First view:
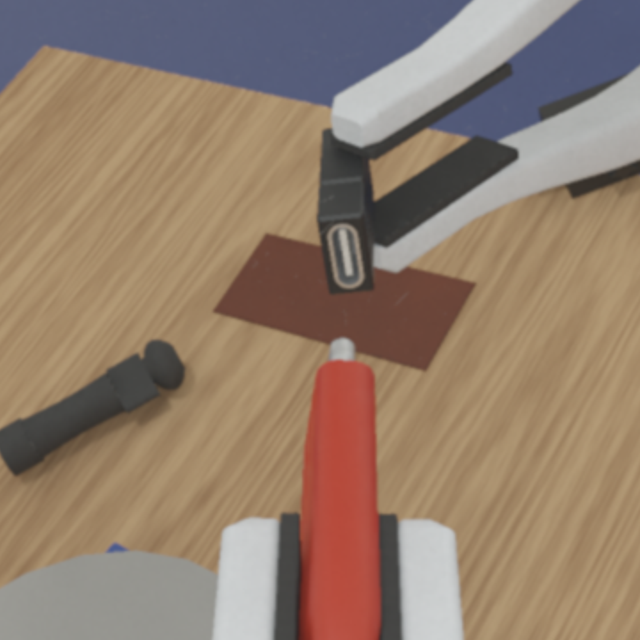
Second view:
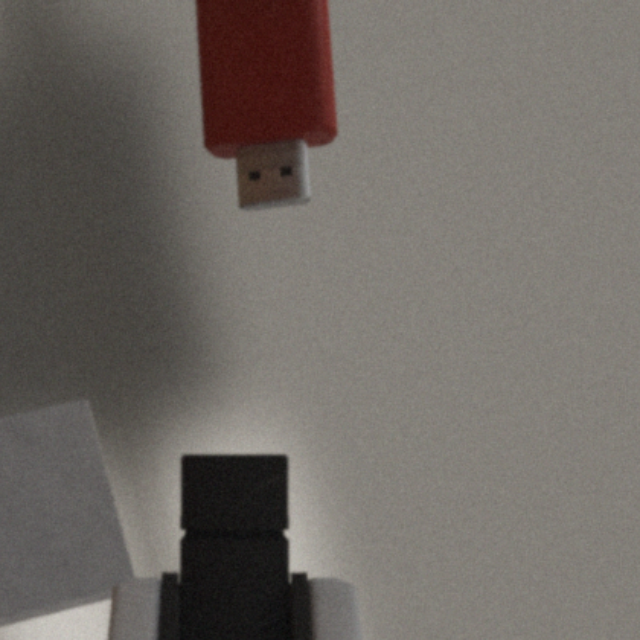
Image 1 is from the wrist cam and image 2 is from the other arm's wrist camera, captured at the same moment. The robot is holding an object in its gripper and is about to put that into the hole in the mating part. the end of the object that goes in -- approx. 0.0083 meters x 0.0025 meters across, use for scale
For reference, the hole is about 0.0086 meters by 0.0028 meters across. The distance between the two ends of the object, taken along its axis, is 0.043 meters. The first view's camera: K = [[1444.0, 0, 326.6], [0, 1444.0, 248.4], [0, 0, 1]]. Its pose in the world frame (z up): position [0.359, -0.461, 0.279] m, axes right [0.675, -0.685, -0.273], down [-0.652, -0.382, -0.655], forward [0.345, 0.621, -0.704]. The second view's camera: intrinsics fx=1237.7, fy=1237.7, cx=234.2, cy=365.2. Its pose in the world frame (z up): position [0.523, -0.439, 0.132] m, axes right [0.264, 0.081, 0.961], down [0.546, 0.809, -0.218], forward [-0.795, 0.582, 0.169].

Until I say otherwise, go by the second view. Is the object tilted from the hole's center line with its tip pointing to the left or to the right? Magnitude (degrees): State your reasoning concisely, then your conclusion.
Tip at [274, 205]
20 mm back along its center line: [263, 36]
If it were straight, that would be at [274, 36]
The difference has a component of 10.3 px to the left
At about 8.72 px/mm, that's 10.3 / 8.72 = 1.2 mm
Its rear end leans asin(1.2 / 20) = 3° that way, so its tip points to the right
=> right, 3°

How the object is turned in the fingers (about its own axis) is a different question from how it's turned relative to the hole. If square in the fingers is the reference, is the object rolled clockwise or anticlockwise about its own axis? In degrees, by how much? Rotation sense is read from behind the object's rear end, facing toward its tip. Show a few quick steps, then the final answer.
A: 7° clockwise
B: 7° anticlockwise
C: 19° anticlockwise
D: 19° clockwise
Across its tip, its midline runs from [239, 210] to [310, 200]
Square in the fingers, that would run from [238, 208] to [311, 201]
So it's rolled about 7° clockwise
=> A

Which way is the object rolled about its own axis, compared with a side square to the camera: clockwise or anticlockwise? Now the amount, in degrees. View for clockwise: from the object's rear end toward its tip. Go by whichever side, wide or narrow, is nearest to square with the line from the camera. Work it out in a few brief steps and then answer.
Across its tip, its midline runs from [239, 210] to [310, 200]
Square to the camera, that would run from [238, 207] to [311, 202]
So it's rolled about 12° clockwise
=> clockwise, 12°

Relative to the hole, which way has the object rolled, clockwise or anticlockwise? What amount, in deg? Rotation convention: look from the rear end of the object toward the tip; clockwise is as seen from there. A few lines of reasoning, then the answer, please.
Across its tip, its midline runs from [239, 210] to [310, 200]
Matched to the hole, that would run from [238, 207] to [311, 203]
So it's rolled about 15° clockwise
=> clockwise, 15°

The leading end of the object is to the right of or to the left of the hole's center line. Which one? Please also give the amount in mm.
right, 4.5 mm

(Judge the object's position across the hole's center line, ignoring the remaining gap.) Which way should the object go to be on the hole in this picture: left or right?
left
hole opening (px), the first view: [345, 256]
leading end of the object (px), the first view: [338, 367]
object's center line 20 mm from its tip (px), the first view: [337, 507]
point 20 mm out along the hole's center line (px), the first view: [343, 355]
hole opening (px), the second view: [234, 455]
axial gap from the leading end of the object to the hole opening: 28.1 mm
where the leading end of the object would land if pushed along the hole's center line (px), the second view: [276, 455]
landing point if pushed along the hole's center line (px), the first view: [343, 225]

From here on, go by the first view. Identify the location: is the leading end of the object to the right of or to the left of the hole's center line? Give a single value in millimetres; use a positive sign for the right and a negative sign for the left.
-0.4
